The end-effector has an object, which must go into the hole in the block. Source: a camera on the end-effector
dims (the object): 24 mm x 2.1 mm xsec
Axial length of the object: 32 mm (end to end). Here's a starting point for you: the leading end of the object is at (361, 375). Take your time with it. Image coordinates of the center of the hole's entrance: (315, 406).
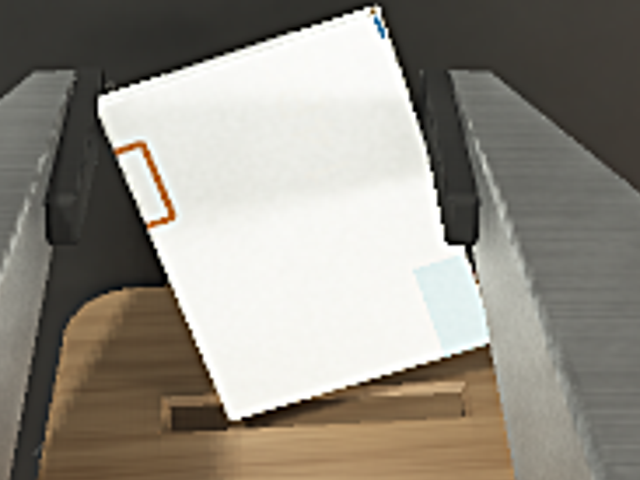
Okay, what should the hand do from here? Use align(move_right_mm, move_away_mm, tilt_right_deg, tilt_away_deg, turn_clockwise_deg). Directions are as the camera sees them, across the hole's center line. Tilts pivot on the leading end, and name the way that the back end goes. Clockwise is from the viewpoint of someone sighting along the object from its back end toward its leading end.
align(-4.1, 0.7, 16, 0, 0)
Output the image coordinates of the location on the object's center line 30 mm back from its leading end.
(244, 77)
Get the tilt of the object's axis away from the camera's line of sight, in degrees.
57 degrees
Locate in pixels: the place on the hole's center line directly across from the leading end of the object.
(314, 373)
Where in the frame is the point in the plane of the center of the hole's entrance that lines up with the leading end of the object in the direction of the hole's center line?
(363, 409)
